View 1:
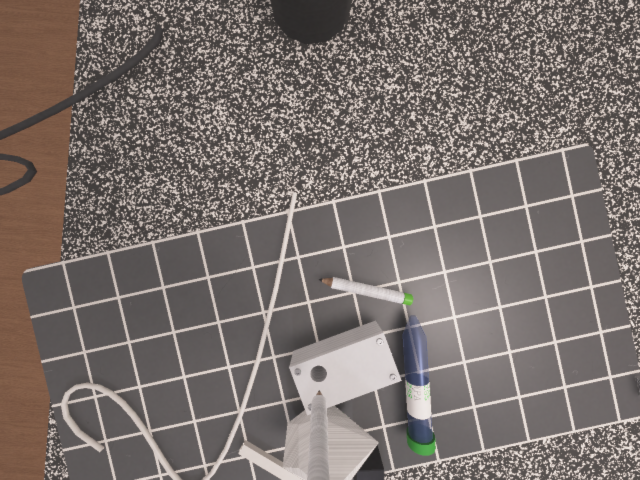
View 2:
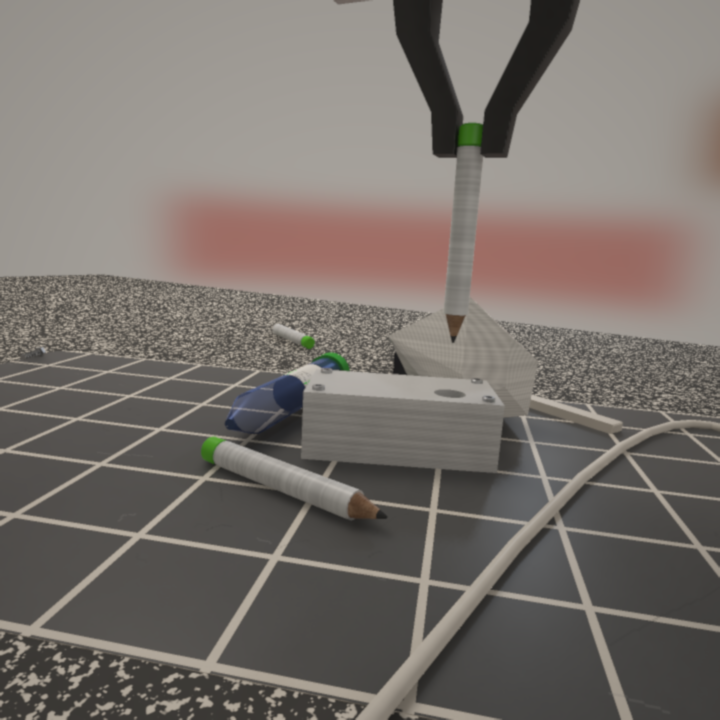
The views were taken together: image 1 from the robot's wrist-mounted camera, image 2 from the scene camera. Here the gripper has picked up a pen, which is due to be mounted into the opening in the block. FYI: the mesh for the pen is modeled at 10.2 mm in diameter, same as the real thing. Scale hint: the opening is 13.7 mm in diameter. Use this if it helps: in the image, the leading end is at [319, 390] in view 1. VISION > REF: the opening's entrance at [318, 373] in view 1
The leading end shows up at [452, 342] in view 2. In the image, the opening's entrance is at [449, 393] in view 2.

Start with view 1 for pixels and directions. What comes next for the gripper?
It's lined up and straight, so push it straight in.
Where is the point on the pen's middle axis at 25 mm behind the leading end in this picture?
[319, 415]
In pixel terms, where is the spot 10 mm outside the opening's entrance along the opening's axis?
[318, 381]
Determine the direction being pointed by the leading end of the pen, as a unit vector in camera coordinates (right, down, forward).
[0.00, -0.01, 1.00]
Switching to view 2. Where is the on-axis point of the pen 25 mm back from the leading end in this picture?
[458, 283]
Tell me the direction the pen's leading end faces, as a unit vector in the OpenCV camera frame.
[-0.05, 0.98, 0.21]
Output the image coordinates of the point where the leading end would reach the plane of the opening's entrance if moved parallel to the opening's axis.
[448, 393]
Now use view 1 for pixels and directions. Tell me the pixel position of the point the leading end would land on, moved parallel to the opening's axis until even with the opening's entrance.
[319, 373]
